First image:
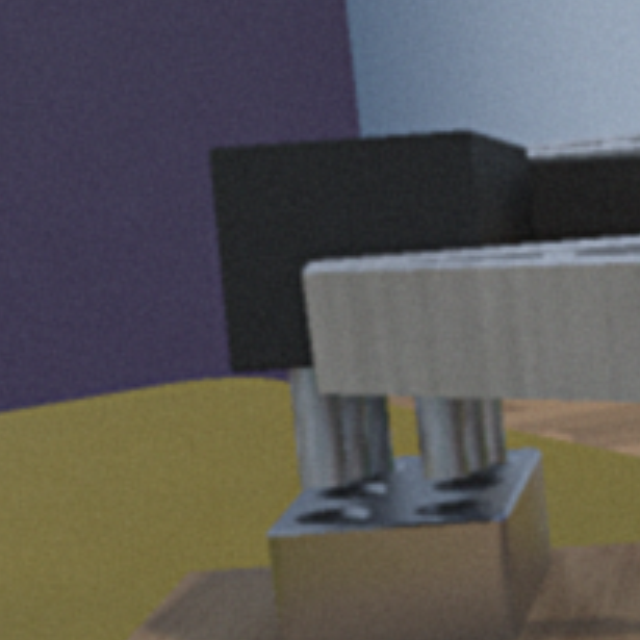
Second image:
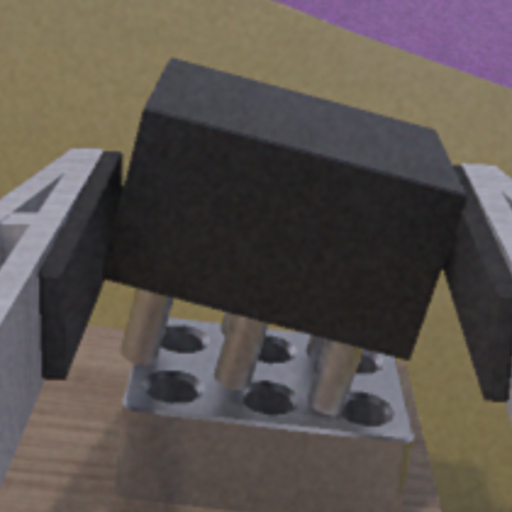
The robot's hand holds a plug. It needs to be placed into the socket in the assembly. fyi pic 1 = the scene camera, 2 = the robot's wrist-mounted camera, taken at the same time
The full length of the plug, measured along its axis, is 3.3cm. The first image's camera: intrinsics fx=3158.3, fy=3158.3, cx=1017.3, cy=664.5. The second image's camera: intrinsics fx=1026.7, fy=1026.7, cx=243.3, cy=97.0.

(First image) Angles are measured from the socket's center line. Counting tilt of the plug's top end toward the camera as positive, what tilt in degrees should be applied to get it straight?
8°
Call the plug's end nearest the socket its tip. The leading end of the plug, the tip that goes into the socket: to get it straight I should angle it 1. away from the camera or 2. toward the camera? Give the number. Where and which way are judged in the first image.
1
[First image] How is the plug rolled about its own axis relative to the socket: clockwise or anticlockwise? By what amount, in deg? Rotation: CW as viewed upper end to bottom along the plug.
clockwise, 1°
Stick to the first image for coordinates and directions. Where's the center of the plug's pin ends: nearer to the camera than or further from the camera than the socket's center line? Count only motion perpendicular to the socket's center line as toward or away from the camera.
nearer
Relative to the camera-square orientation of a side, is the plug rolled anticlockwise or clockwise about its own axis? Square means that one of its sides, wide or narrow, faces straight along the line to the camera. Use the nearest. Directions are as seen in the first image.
clockwise
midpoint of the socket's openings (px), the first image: (410, 487)
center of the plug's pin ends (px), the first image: (407, 474)
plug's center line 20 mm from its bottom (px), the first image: (389, 277)
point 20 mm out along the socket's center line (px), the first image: (389, 296)
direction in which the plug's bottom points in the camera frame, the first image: [0.07, 0.99, 0.12]
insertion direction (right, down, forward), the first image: [0.06, 0.96, 0.26]
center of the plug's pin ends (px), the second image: (234, 354)
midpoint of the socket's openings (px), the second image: (268, 372)
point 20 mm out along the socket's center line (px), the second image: (288, 232)
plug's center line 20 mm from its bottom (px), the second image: (276, 216)
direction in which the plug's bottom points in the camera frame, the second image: [-0.26, 0.93, 0.26]
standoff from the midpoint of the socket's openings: 2.3 mm
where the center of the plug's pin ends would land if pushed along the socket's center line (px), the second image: (232, 370)
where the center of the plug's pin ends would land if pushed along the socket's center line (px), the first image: (410, 496)
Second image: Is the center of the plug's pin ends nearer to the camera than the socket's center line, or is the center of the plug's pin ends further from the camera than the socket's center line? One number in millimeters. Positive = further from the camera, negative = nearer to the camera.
-0.9
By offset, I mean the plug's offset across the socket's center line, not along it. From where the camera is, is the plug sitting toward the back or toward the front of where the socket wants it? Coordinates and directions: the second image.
front
